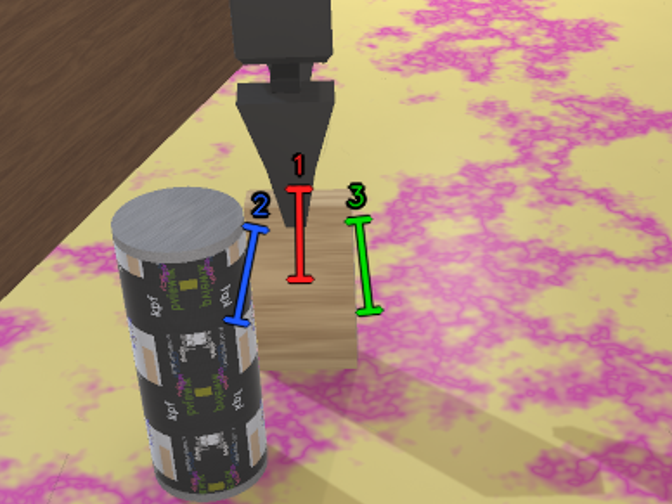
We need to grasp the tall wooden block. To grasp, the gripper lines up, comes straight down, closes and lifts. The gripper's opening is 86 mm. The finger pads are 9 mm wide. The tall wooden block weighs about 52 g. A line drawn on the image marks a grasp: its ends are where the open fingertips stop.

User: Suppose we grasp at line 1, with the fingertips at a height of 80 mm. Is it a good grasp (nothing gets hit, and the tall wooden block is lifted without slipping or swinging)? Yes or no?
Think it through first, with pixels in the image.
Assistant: Open fingertips: [298, 188] and [300, 279]
Way in: clear.
The fingers overlap it by 18 mm from their tips.
Width at the pads: 17 mm
Once gripped, the pads press on it head-on.
Weight: about 52 g
Center of mass: [304, 282], 1 mm horizontally from the middle of where it's gripped
The pads can hold that.
Answer: Yes
